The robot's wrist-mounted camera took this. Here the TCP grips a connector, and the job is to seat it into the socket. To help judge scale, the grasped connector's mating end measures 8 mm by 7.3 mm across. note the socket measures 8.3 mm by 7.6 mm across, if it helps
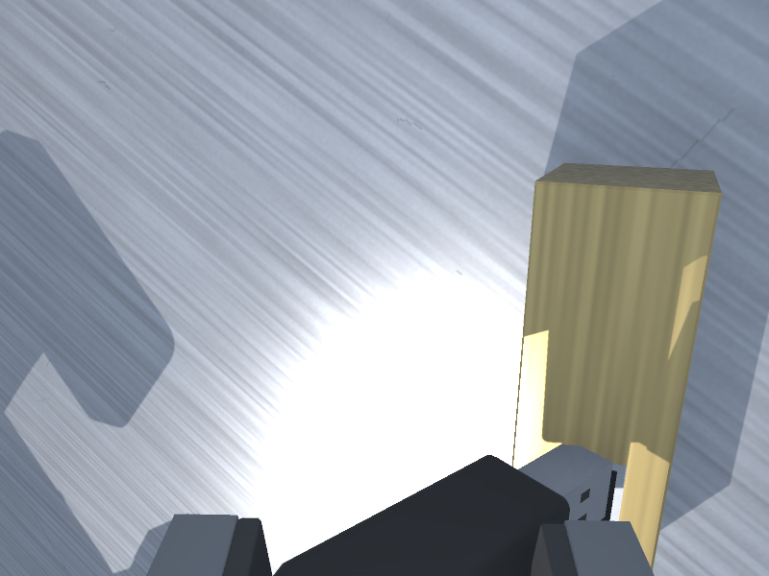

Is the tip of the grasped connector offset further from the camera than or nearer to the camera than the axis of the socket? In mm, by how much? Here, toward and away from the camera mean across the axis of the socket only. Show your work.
Tip at (584, 475), socket at (583, 490)
Gap along the axis ≈ 1.6 mm
Pushed straight in, it lands at (585, 468)
Its miss has a component of 21.8 px nearer to the camera
Scale that way ≈ 6.39 px/mm
Offset = 21.8 / 6.39 = 3.4 mm
Answer: nearer, 3.4 mm
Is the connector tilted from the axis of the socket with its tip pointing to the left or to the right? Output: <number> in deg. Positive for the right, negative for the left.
25
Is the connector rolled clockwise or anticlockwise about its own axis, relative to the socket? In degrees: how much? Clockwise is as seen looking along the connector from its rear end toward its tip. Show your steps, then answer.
Across its tip, its midline runs from (559, 461) to (609, 489)
Matched to the socket, that would run from (559, 461) to (609, 489)
So it's rolled about 0°
Answer: 0 degrees
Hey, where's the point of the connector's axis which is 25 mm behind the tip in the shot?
(443, 567)
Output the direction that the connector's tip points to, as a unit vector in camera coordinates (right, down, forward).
[0.77, -0.19, 0.60]
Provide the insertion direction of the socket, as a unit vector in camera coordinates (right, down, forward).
[0.43, -0.29, 0.86]
